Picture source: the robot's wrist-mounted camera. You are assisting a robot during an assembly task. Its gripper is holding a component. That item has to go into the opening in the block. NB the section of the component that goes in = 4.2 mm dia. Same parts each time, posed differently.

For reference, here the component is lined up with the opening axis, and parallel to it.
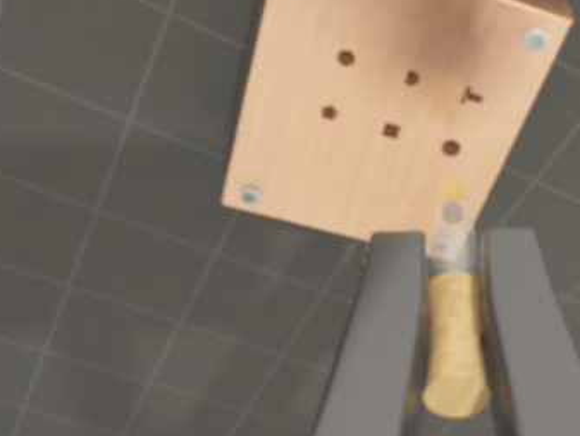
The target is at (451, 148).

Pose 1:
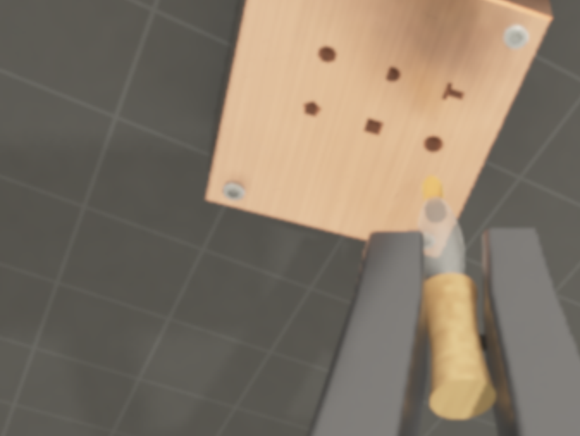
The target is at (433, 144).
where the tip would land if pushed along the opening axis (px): (431, 140)

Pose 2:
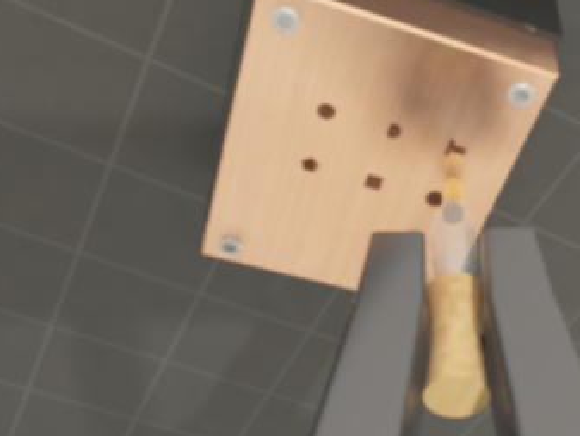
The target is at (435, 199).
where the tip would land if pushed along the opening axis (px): (452, 179)

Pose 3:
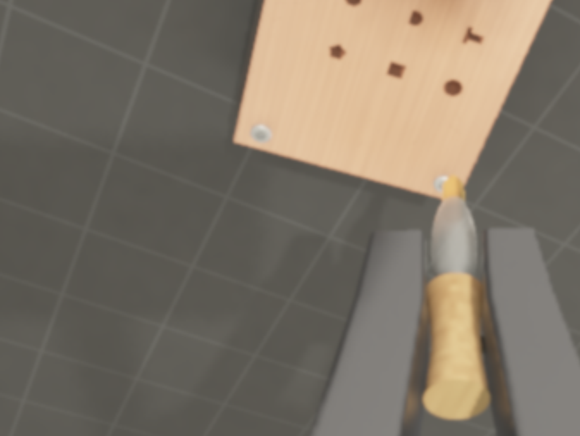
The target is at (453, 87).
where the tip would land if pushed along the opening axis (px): (451, 97)

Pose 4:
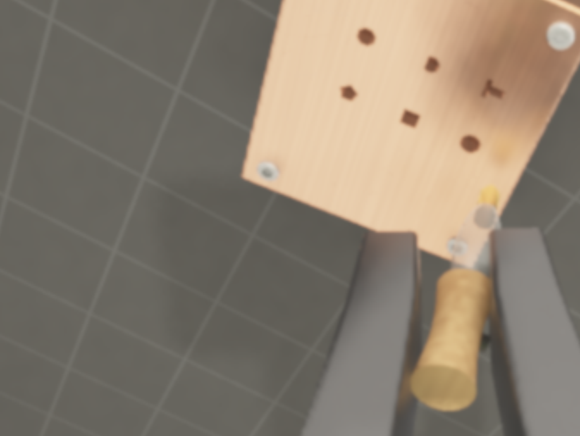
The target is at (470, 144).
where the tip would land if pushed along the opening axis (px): (494, 175)

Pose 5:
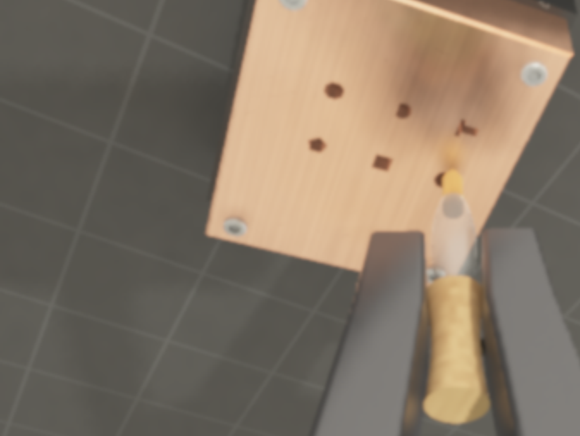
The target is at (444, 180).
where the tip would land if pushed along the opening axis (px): (452, 172)

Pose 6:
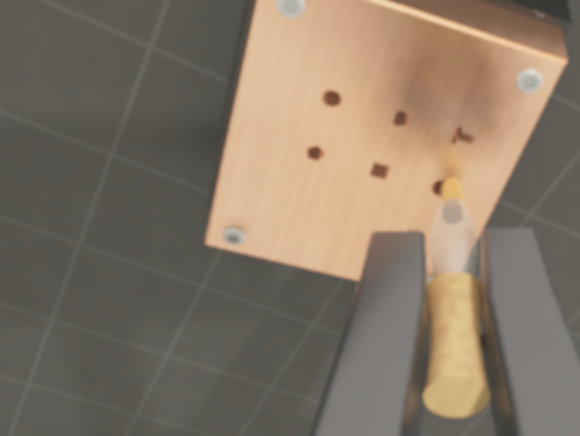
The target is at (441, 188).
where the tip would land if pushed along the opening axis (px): (451, 180)

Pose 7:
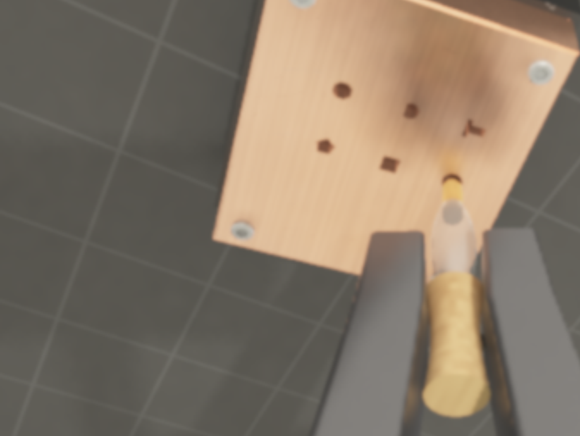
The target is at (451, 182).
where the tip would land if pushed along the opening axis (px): (452, 182)
